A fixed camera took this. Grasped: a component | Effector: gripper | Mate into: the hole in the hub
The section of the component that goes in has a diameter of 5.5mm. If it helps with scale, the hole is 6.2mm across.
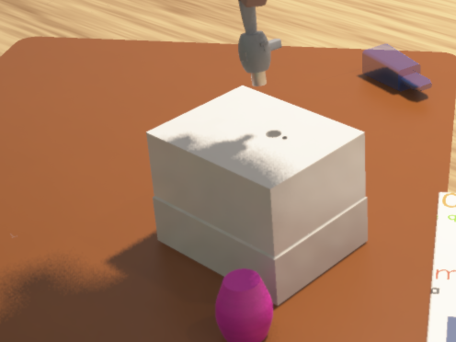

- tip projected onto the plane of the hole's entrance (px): (263, 138)
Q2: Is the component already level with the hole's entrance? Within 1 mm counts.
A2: no
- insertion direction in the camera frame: [0.02, 0.90, 0.44]
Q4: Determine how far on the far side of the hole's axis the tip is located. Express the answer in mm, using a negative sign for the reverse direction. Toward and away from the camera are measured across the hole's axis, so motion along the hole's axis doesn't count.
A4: -4
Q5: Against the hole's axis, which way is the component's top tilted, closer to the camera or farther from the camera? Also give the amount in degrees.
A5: farther, 12.0°
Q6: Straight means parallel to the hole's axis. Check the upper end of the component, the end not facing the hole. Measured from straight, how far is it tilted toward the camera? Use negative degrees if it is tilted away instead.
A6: -12.0°
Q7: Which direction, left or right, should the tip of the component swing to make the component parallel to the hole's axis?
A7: left
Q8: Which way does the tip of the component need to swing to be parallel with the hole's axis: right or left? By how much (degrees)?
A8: left, 5.1°
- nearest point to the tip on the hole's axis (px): (270, 79)
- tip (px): (259, 84)
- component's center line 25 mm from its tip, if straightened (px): (255, 23)
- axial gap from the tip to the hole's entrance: 24 mm
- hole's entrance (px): (273, 133)
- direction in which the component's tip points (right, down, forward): [0.13, 0.96, 0.25]
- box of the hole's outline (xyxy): [265, 129, 281, 137]
